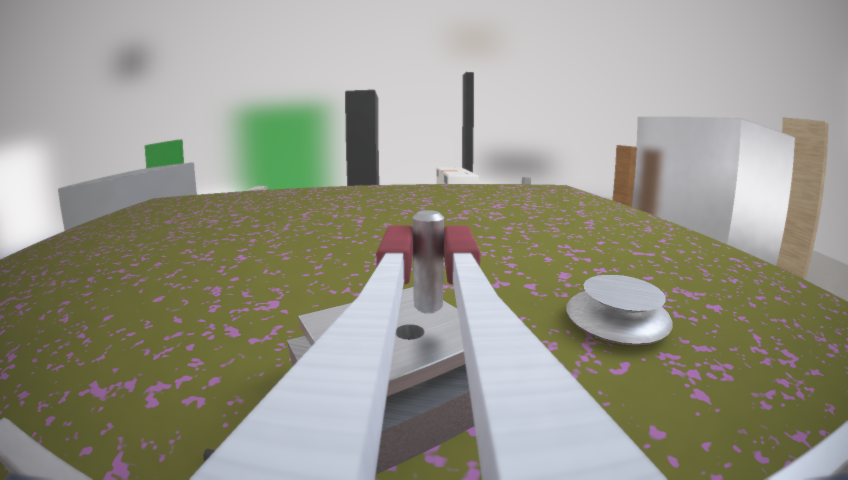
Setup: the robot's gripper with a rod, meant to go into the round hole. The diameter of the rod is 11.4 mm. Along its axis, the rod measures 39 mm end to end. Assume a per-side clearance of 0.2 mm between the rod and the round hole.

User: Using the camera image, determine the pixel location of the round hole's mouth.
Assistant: (409, 331)
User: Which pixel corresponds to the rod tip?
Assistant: (428, 309)
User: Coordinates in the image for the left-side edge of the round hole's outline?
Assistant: (394, 331)
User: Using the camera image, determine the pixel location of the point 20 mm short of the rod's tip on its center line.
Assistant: (428, 261)
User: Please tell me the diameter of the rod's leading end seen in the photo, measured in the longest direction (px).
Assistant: 20
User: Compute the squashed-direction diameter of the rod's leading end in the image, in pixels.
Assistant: 9
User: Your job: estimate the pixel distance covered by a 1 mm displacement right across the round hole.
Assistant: 2.6
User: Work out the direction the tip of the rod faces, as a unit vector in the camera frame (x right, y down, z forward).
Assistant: [0.00, 0.96, 0.28]
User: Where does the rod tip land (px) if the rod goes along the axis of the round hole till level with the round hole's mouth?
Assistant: (428, 325)
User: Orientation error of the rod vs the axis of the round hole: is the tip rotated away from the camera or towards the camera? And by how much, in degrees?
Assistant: 0.0 degrees
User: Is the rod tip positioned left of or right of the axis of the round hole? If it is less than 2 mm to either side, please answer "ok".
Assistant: Right
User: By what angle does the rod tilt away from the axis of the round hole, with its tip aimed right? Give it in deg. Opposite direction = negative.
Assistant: 0.0
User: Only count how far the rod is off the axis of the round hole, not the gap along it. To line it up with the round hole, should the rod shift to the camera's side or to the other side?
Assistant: the camera's side
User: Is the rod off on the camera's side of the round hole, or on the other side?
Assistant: the other side
